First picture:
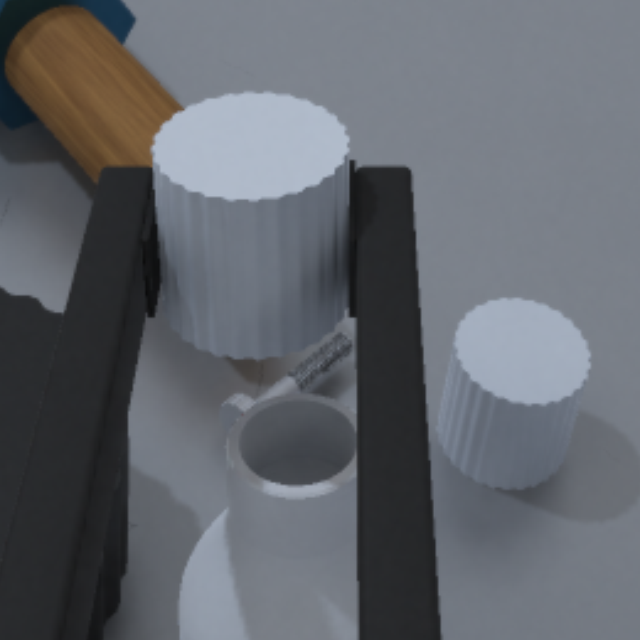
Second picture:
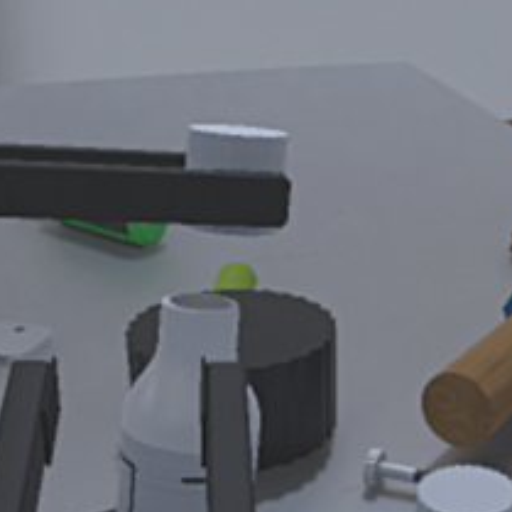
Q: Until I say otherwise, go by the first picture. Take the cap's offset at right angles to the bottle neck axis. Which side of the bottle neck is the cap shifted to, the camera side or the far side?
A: The far side, 7 mm.
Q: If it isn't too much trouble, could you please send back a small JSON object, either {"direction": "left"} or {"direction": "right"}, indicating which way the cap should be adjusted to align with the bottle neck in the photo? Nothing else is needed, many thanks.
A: {"direction": "right"}
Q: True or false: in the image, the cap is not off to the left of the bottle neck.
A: False
